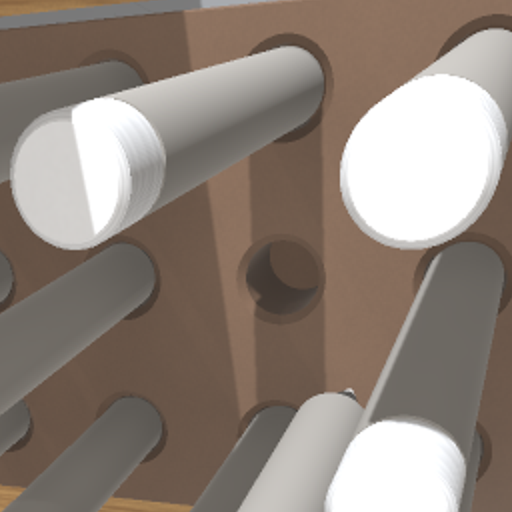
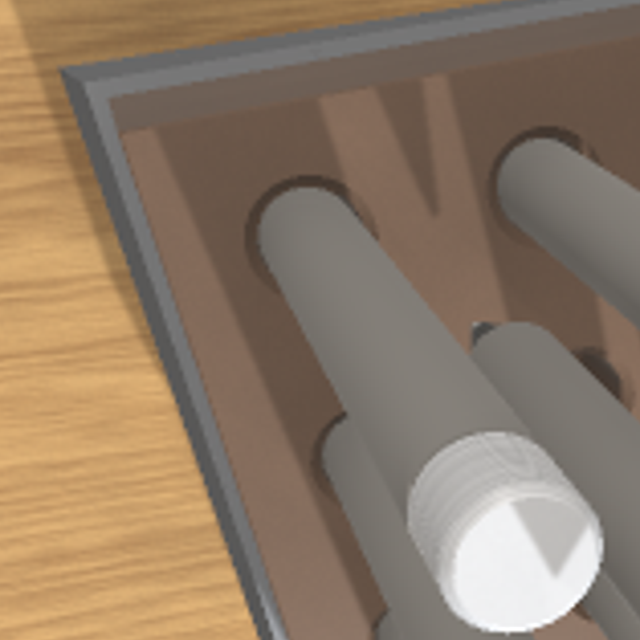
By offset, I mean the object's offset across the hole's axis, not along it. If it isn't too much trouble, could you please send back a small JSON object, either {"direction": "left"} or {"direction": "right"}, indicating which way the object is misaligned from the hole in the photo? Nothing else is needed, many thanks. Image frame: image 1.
{"direction": "right"}
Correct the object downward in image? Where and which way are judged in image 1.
No
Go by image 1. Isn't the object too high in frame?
No
